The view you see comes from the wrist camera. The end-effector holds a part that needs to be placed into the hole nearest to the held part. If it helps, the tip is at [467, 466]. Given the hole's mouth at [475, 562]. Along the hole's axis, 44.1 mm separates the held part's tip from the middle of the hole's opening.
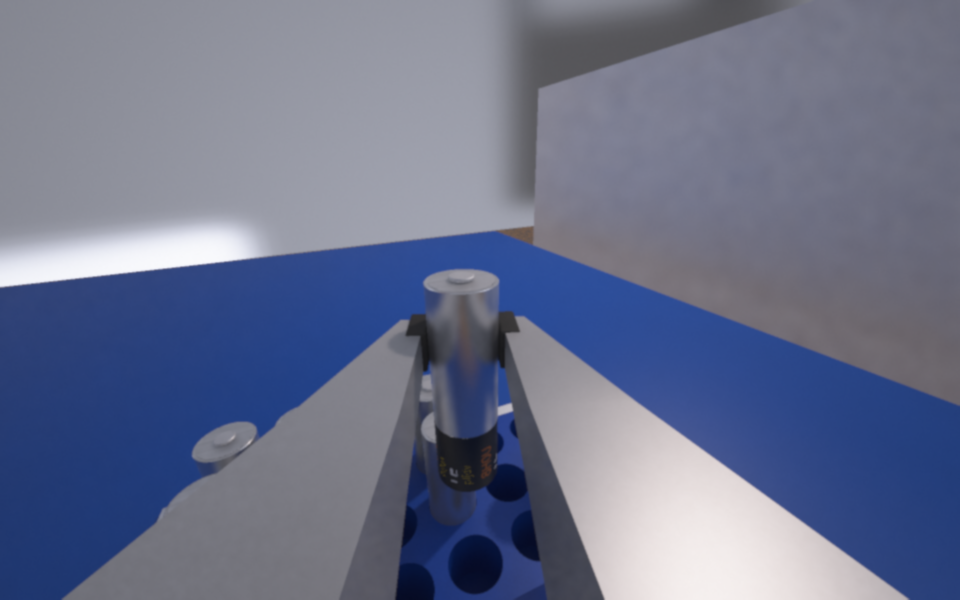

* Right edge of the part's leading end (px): [497, 464]
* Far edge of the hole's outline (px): [474, 534]
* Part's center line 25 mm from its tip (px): [465, 409]
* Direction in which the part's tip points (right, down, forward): [0.01, 0.93, 0.38]
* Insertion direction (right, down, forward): [0.02, 0.92, 0.38]
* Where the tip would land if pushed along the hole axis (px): [471, 547]
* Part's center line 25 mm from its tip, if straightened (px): [464, 409]
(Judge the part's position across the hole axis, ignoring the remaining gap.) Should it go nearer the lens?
Yes
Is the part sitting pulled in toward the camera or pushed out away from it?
Pushed out away from the camera, 5.5 mm.
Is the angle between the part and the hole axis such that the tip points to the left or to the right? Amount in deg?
0.7° left
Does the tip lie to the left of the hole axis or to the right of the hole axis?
Left
